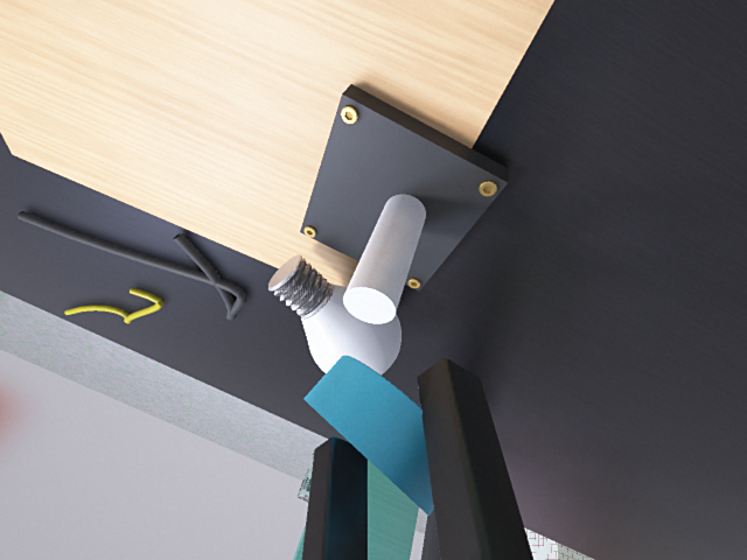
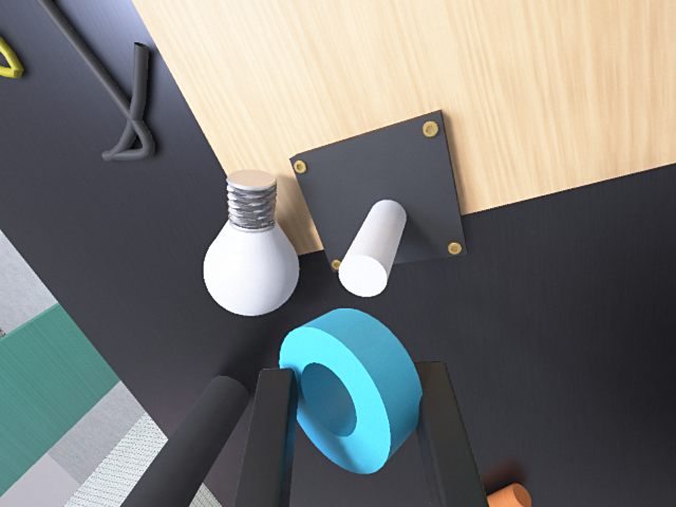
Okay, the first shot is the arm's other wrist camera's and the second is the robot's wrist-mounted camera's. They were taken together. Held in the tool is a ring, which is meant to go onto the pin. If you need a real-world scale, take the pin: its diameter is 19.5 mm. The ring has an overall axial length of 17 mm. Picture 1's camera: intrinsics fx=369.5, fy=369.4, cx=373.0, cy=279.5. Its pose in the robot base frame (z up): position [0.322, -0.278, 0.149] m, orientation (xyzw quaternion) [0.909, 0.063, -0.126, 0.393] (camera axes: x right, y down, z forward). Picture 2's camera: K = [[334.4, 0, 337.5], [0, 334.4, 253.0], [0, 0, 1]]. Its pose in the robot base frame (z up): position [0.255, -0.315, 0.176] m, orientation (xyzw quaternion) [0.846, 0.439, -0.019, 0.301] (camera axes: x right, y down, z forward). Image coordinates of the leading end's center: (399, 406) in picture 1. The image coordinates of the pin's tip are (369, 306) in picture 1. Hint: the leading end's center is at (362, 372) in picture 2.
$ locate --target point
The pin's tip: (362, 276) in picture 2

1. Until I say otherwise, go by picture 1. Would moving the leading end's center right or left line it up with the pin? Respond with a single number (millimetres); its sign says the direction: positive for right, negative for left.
-19.3
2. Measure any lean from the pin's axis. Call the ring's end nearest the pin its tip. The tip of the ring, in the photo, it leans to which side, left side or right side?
right
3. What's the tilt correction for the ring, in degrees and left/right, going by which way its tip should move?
22° left
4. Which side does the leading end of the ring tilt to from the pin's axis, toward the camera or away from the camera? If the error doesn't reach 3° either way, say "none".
Toward
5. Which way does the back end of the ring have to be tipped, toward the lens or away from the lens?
Toward the lens
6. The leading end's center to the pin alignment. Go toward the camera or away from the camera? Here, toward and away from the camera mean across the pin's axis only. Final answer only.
Toward
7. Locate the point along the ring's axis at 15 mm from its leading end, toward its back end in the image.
(367, 448)
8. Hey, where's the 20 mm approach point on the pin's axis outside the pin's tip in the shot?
(351, 352)
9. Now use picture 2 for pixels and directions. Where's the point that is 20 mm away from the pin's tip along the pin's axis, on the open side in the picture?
(348, 308)
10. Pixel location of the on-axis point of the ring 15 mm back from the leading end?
(331, 395)
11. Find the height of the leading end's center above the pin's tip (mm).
30.8 mm
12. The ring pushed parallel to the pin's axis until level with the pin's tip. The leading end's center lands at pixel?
(379, 314)
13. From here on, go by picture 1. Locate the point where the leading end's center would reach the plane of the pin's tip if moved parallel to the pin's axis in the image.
(419, 327)
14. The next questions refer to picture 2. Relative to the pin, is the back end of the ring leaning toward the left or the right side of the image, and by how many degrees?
Toward the left side, 28 degrees
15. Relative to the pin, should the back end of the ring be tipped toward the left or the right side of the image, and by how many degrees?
Toward the right side, 28 degrees
